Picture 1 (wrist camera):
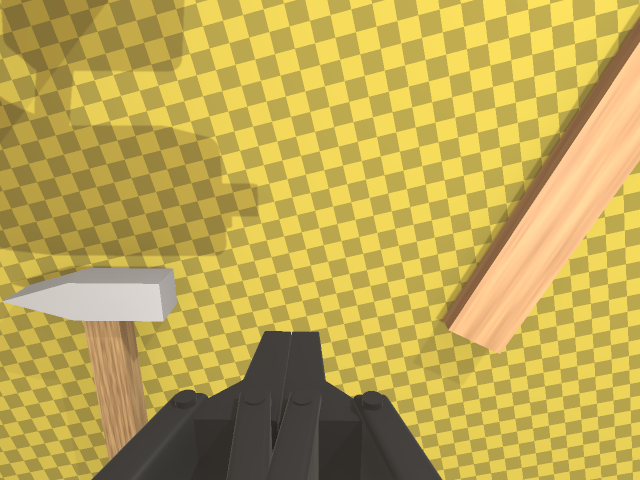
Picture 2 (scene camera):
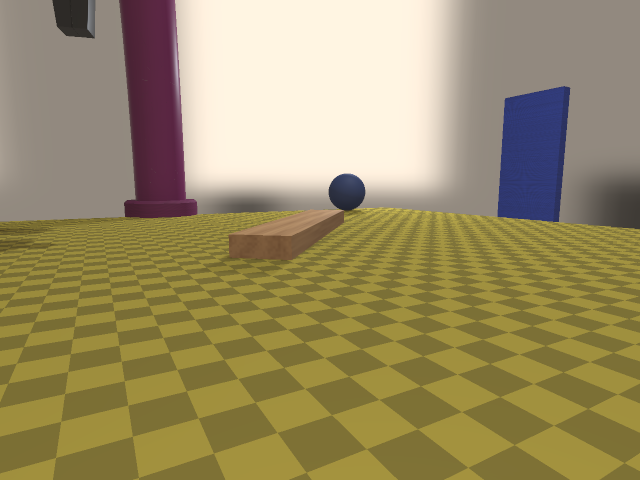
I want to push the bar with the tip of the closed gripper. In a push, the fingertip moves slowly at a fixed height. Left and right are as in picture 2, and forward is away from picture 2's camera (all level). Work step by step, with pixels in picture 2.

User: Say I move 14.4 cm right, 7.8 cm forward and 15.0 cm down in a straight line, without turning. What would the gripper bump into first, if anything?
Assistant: Path of the gripper's tip: (76, 32) to (312, 252)
Height above the table: 13.4 cm to -1.6 cm
After 17.9 cm, a finger hits the bar at (282, 218).
Answer: The bar
